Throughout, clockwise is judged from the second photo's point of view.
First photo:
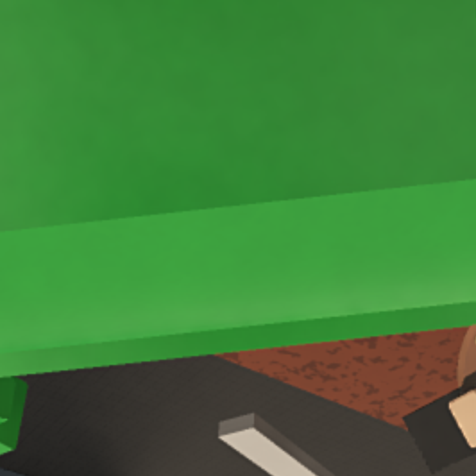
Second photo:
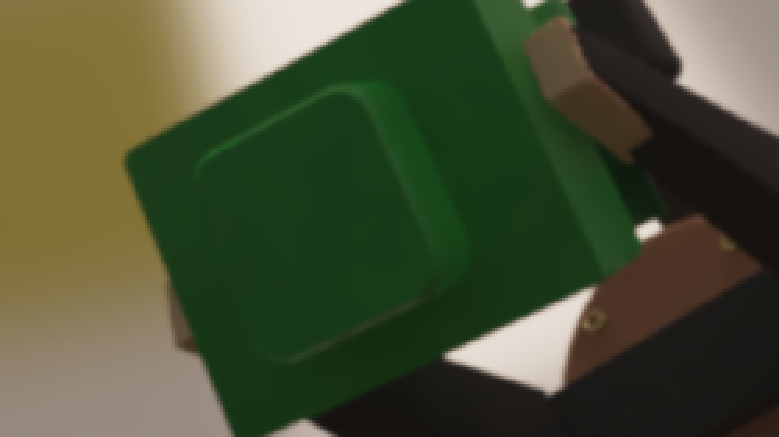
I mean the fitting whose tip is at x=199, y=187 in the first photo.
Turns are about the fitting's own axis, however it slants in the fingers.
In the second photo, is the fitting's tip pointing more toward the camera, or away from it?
toward
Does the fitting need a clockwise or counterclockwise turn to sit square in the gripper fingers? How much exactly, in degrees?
6 deg counterclockwise
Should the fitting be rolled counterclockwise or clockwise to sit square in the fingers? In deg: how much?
6 deg counterclockwise
